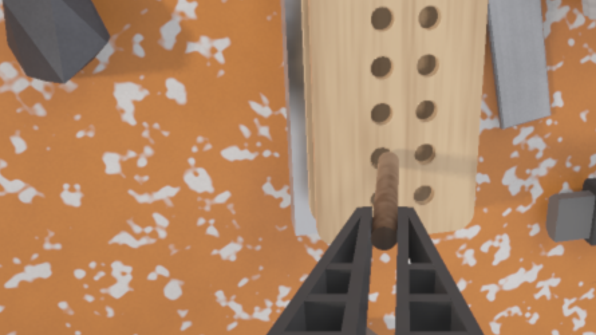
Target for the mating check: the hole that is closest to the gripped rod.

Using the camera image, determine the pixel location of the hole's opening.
(381, 158)
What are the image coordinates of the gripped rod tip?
(388, 161)
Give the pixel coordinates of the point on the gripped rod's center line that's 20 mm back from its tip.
(386, 193)
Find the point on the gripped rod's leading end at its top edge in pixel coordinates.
(388, 151)
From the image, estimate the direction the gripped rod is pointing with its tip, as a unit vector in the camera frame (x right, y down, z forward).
[0.00, -0.37, 0.93]
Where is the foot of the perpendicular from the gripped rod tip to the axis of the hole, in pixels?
(384, 162)
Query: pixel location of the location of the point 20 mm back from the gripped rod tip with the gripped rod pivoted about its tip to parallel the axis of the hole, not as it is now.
(410, 192)
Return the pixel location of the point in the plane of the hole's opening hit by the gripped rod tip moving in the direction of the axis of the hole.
(385, 157)
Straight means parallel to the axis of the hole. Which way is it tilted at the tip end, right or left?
right
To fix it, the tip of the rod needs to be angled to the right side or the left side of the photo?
It needs to be angled to the left side.
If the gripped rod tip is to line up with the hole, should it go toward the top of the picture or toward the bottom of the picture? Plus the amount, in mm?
Down, 0.2 mm
